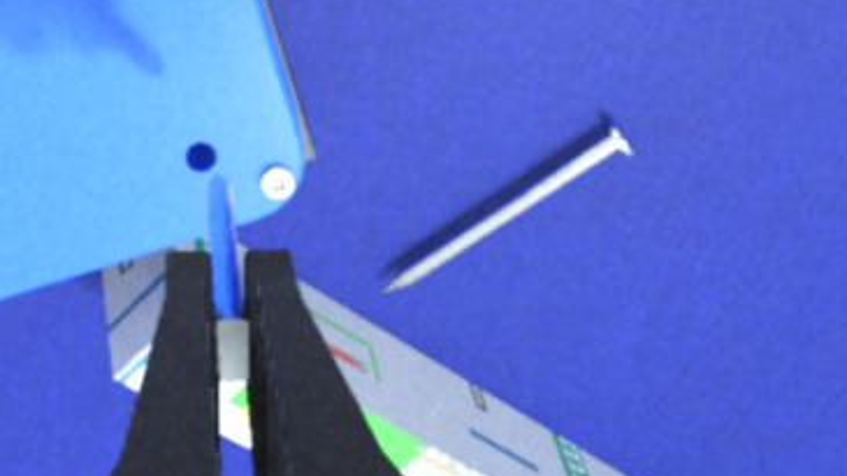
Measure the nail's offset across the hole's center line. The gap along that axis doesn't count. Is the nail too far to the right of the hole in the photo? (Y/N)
Y
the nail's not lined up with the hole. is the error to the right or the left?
to the right
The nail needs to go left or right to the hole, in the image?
Left
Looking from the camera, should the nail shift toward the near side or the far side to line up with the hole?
Far side
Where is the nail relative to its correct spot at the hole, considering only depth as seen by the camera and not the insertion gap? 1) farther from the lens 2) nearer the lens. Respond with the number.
2
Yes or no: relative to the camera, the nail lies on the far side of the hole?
No
